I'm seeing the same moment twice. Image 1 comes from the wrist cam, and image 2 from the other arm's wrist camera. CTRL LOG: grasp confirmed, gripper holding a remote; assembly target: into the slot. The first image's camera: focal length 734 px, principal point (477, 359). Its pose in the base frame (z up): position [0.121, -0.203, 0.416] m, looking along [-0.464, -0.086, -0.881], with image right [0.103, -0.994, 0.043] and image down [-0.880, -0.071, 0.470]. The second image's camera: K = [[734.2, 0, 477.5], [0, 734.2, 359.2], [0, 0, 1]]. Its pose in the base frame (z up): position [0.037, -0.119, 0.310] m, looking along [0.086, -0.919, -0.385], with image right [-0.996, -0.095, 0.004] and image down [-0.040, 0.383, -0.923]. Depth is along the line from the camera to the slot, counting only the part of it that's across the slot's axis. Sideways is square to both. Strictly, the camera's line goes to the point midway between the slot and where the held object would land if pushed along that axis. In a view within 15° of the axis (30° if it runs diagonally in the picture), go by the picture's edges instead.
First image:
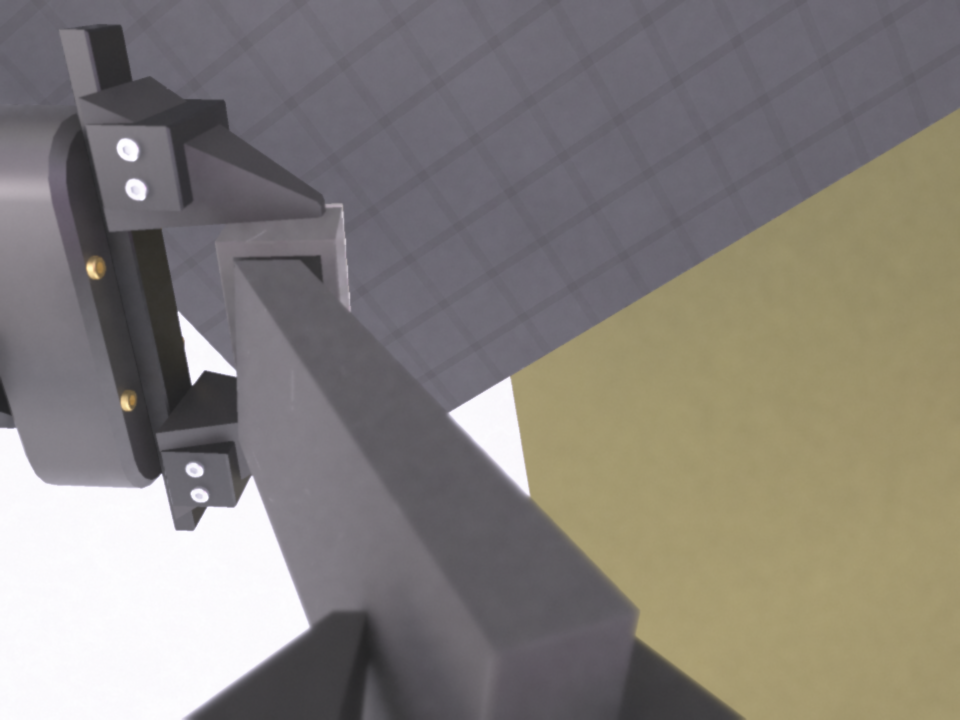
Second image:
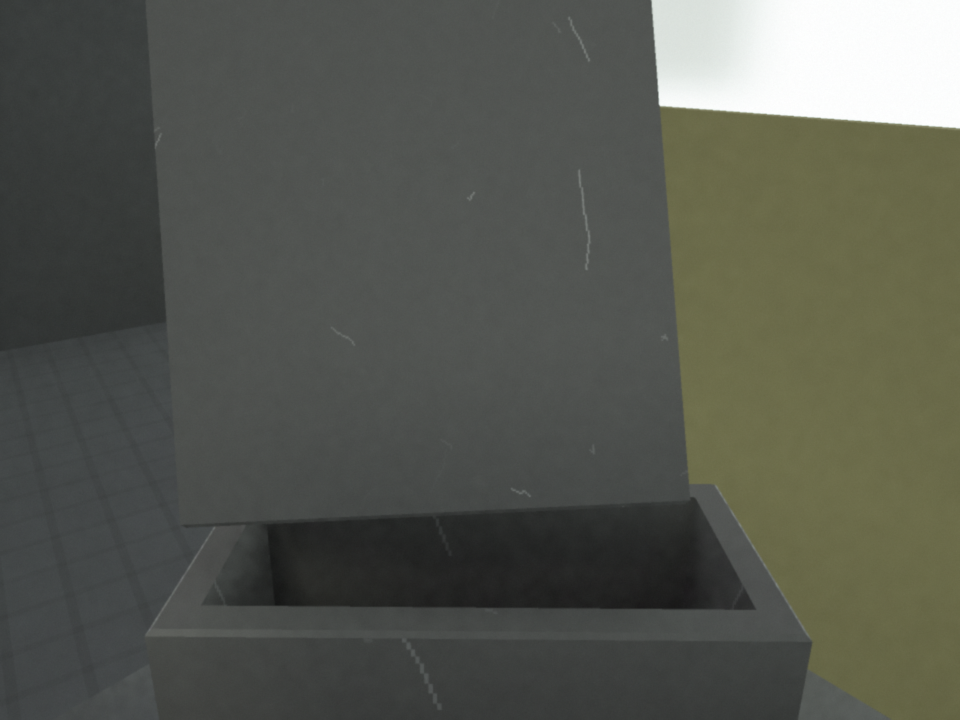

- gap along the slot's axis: 6 mm
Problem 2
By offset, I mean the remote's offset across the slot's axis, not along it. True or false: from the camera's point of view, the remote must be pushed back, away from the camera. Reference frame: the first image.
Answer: True
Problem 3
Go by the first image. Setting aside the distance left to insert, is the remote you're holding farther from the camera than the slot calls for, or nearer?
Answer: Nearer
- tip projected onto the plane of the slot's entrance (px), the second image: (440, 564)
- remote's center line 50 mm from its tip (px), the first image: (332, 462)
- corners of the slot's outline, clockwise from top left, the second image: (263, 493), (695, 497), (756, 610), (200, 605)
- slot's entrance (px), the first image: (288, 351)
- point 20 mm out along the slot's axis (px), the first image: (276, 397)
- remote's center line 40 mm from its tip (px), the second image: (406, 38)
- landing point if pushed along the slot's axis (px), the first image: (272, 338)
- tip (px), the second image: (439, 501)
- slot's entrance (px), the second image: (478, 544)
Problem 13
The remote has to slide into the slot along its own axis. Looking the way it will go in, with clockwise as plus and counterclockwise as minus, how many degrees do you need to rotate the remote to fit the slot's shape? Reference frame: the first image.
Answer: -7°
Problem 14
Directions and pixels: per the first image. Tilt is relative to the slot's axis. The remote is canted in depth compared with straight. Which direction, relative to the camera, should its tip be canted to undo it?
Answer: Toward the camera
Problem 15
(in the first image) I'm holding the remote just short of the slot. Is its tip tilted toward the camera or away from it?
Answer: Away from the camera.
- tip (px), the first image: (267, 351)
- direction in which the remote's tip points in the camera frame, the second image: [0.07, 1.00, -0.02]
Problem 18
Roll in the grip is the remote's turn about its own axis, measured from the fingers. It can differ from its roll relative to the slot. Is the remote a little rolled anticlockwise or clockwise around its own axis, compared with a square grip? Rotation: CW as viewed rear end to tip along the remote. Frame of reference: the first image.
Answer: clockwise
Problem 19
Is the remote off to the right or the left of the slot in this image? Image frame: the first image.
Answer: The left
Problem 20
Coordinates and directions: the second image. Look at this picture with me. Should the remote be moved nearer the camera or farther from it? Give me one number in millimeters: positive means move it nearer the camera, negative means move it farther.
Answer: -3 mm
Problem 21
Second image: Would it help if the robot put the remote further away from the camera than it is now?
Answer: Yes
